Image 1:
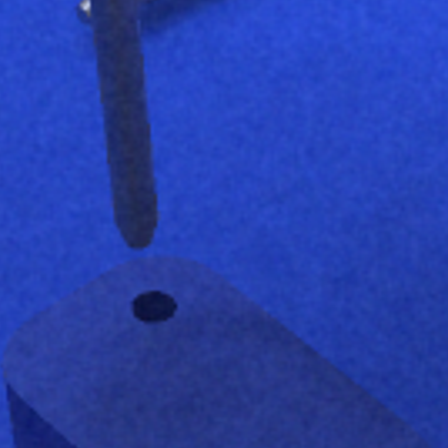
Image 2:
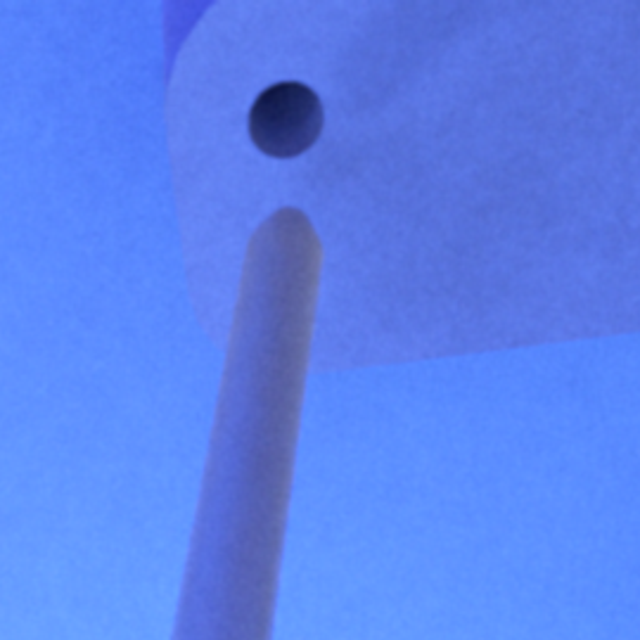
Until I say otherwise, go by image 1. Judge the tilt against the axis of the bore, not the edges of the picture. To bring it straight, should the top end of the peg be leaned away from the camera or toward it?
Lean it 10 degrees toward the camera.
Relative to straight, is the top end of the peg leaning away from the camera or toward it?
It leans 10 degrees away from the camera.
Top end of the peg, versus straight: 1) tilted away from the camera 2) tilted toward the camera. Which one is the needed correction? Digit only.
2
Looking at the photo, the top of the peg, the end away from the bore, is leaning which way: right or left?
left
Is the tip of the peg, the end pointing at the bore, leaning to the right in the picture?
Yes
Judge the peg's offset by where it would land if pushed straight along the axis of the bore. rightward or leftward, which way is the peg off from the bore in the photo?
leftward
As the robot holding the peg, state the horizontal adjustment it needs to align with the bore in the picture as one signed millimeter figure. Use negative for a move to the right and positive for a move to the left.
-1.4 mm
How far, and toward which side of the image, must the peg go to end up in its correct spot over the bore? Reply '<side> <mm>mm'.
right 1.4mm
